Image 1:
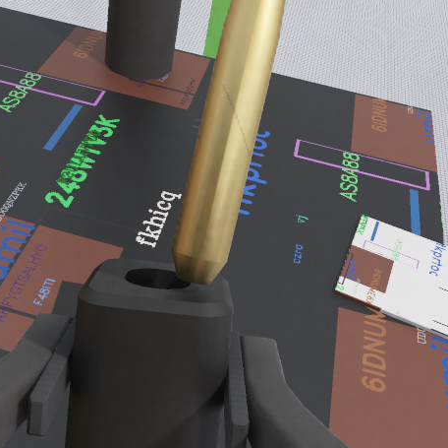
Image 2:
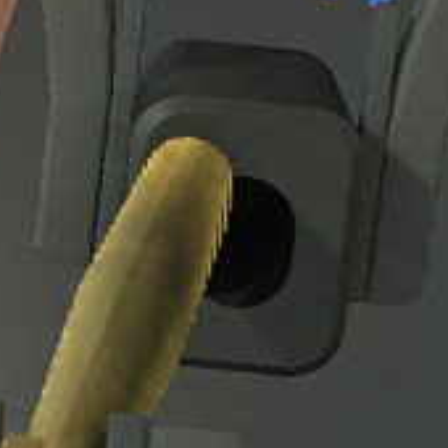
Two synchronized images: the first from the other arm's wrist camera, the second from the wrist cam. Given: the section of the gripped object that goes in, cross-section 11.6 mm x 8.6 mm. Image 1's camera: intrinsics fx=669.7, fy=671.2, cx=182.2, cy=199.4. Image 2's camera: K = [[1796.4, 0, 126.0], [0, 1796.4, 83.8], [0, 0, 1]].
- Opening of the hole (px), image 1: (158, 278)
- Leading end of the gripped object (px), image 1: (193, 279)
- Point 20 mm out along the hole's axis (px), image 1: (170, 155)
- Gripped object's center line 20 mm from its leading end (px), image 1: (222, 152)
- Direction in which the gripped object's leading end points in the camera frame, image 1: [-0.23, 0.97, 0.03]
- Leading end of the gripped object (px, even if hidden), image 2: (192, 182)
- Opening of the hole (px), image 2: (241, 242)
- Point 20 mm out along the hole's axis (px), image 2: (246, 303)
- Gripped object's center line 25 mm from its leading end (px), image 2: (152, 272)
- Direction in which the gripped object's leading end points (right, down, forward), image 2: [0.17, -0.25, 0.95]
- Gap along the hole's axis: 2 mm
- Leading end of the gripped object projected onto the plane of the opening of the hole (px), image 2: (192, 178)
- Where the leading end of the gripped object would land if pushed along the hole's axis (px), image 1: (191, 290)

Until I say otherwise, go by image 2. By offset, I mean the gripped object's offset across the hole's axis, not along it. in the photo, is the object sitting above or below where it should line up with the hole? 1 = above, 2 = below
1

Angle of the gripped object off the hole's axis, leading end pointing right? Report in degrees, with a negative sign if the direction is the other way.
8

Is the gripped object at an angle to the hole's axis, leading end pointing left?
No

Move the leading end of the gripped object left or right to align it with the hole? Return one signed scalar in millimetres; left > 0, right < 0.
-5
